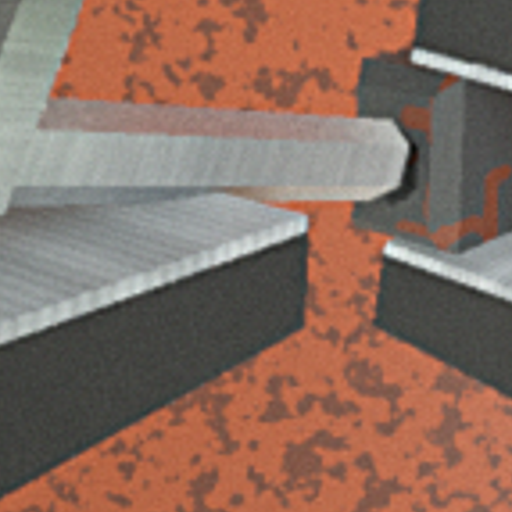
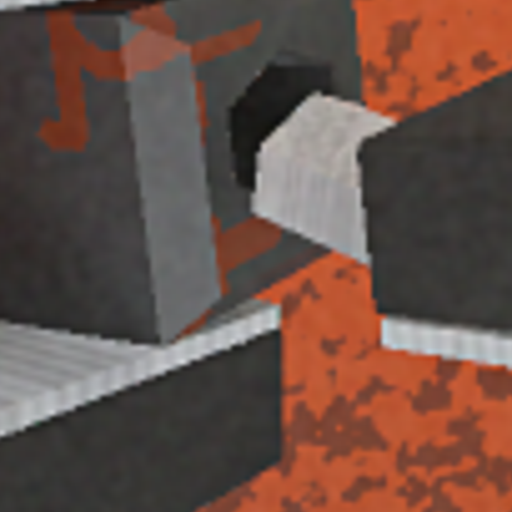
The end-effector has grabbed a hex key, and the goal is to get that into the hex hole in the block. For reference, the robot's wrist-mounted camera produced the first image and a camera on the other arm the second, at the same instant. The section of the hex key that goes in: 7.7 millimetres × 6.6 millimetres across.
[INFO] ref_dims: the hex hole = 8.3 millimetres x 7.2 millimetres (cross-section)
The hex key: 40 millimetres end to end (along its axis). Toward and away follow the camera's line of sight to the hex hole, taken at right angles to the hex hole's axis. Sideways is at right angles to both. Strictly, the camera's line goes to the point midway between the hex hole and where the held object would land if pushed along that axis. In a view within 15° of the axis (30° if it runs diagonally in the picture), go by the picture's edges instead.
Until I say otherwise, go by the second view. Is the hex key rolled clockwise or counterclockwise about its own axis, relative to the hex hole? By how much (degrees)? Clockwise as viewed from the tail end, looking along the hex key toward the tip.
0°
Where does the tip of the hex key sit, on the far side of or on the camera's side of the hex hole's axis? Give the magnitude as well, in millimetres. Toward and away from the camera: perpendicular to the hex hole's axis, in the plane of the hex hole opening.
Camera's side, 0.6 mm
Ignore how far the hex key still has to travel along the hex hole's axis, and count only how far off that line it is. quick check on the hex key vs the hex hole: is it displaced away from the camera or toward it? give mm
toward the camera, 0.6 mm
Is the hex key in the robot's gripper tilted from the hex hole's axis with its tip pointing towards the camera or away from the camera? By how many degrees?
Towards, 6°
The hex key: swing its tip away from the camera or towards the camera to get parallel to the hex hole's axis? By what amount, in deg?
Away, 6°
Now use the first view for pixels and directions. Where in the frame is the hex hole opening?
[390, 164]
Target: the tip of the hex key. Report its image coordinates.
[384, 159]
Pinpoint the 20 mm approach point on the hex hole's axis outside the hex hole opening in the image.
[187, 229]
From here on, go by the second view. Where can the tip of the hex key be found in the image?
[300, 153]
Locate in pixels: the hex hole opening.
[289, 124]
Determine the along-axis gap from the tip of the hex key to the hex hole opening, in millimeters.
1.8 mm
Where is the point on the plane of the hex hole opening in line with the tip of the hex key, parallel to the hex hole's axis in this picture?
[274, 151]
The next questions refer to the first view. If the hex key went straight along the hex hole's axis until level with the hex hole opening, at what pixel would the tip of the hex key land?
[399, 155]
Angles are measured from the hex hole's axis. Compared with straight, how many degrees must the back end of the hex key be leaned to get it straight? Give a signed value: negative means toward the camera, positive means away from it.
+6°
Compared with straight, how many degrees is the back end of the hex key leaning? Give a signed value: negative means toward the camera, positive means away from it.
-6°
